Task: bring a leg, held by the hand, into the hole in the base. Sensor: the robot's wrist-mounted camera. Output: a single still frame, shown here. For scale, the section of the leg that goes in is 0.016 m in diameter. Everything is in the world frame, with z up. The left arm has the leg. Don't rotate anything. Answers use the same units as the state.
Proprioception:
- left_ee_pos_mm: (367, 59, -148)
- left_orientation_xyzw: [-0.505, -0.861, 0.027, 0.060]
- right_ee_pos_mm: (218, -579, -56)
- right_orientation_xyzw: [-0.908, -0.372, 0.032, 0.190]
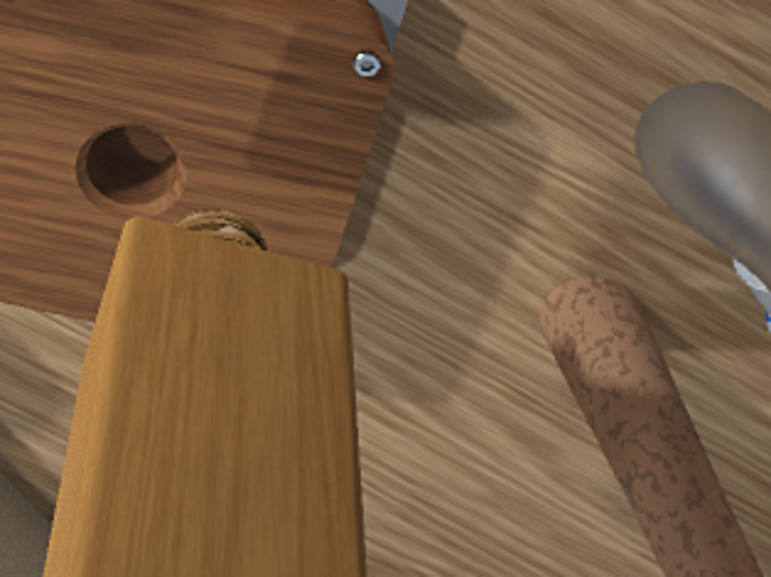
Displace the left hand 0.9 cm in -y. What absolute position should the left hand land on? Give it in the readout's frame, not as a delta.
(367, 50, -148)
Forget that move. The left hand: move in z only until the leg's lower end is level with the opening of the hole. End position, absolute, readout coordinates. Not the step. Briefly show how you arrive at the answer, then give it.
Now at (367, 59, -148)
Move by (0, 0, -30)
x: 367 + 0 = 367
y: 59 + 0 = 59
z: -148 - 30 = -178
Final answer: (367, 59, -178)
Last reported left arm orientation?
[-0.505, -0.861, 0.027, 0.060]
